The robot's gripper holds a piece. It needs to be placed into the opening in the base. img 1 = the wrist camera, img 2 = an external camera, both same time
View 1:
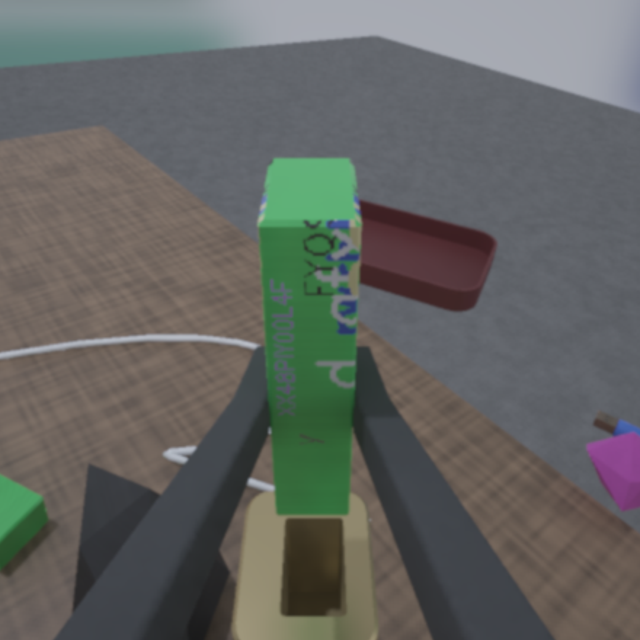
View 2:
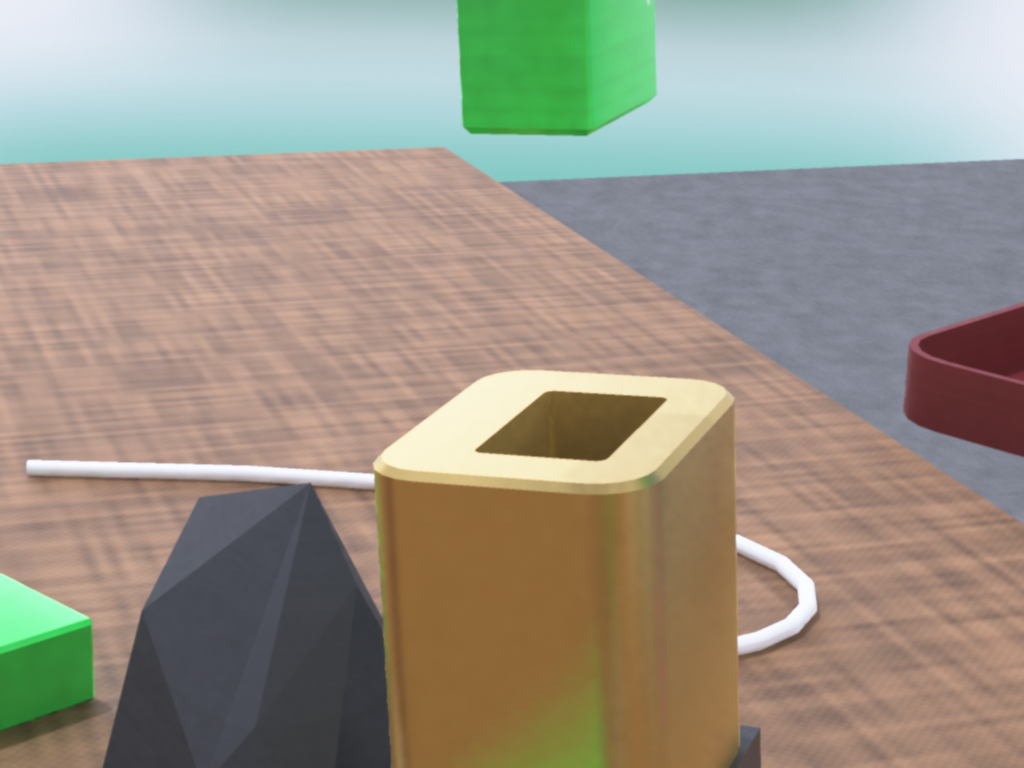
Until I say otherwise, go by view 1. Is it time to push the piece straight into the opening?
Yes. It's lined up and straight, so slide it straight in.
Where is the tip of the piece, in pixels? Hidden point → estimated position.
[313, 467]
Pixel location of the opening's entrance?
[313, 563]
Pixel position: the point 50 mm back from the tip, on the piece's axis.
[311, 306]
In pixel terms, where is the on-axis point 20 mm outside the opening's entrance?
[313, 520]
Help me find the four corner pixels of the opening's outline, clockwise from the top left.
[285, 517], [343, 517], [347, 616], [279, 616]
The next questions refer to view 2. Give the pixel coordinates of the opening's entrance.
[574, 424]
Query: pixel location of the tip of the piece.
[563, 117]
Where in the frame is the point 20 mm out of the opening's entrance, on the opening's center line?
[568, 278]
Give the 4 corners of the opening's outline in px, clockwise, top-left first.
[471, 452], [546, 390], [669, 397], [604, 462]
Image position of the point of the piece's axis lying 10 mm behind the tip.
[560, 39]
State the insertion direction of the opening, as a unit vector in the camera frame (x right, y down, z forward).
[0.04, 0.96, 0.27]
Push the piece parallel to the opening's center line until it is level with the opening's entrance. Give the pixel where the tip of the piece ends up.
[573, 424]
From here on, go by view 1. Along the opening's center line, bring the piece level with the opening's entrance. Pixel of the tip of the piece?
[313, 563]
